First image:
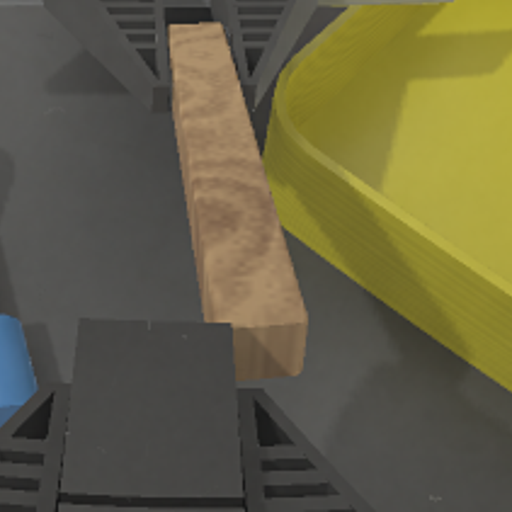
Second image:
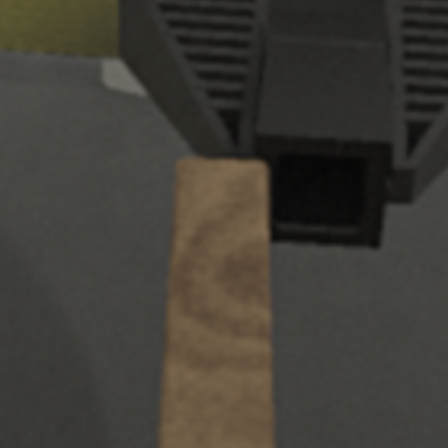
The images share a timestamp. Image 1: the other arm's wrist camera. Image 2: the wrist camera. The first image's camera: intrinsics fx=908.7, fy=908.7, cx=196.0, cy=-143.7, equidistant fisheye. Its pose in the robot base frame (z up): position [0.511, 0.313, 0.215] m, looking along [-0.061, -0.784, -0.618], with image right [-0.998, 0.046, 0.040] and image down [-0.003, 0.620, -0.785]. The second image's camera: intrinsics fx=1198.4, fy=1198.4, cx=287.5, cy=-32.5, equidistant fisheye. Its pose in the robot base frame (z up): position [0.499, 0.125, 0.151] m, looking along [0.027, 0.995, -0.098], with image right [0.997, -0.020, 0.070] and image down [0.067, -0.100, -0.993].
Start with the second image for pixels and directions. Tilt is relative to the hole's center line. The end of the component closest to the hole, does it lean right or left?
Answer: It leans left.
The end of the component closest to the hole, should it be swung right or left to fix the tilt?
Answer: It should be swung right.
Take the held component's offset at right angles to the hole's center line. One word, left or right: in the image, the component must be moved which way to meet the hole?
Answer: right
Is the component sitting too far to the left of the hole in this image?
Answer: Yes
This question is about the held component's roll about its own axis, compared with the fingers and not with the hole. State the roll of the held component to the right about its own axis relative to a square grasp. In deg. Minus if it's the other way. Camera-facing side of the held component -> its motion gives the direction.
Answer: 1.6
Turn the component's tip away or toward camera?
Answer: away
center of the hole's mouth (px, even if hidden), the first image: (154, 367)
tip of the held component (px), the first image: (261, 353)
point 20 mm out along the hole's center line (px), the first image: (157, 258)
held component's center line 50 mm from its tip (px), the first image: (214, 140)
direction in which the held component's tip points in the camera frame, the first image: [0.10, 0.26, -0.96]
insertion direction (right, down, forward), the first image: [0.02, 0.31, -0.95]
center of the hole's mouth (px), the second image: (320, 193)
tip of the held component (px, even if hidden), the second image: (219, 190)
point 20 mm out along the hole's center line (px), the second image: (316, 294)
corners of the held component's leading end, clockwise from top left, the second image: (182, 159), (260, 162), (255, 220), (180, 217)
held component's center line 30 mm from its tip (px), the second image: (216, 364)
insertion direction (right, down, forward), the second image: [0.04, -0.43, 0.90]
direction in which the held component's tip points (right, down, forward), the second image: [-0.03, -0.49, 0.87]
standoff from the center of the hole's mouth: 2 mm
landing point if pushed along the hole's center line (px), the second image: (221, 182)
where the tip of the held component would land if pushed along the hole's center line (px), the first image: (262, 365)
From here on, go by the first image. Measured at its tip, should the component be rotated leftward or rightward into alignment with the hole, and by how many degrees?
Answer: Leftward, 4.7°
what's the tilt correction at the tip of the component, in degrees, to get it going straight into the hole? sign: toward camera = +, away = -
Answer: -3.1°
